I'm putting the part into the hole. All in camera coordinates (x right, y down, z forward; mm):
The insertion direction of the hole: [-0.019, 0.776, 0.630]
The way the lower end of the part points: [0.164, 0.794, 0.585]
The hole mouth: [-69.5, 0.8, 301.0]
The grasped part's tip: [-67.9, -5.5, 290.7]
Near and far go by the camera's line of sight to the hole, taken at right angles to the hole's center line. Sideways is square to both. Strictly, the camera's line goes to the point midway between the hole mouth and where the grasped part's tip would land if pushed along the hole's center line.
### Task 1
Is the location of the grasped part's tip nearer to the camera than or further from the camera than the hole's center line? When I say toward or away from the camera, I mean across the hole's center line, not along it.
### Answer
nearer

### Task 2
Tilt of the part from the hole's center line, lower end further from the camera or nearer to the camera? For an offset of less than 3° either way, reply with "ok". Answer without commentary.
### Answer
nearer

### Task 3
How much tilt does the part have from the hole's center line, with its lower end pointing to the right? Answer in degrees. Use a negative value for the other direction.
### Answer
9

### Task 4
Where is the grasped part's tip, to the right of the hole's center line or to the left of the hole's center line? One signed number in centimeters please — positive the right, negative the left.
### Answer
0.0
